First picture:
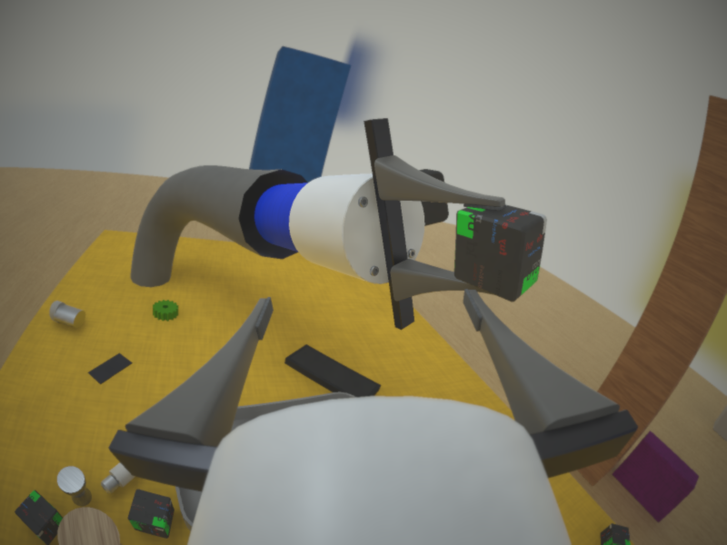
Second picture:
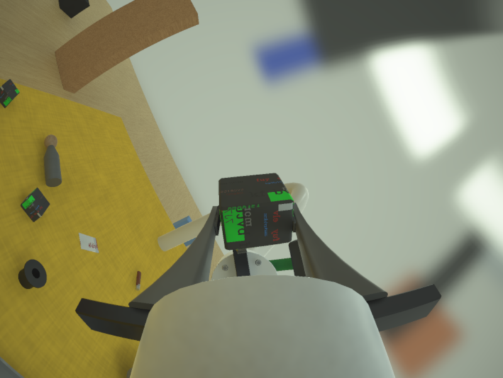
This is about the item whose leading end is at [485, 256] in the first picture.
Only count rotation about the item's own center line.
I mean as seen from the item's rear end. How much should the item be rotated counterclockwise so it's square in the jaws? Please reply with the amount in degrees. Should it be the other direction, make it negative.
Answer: -7
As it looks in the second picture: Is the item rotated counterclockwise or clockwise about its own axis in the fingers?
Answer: counterclockwise
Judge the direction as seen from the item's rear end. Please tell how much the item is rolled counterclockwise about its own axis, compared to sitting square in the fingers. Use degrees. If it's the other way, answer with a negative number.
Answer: +7
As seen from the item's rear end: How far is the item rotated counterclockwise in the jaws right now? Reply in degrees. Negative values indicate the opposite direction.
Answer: +7
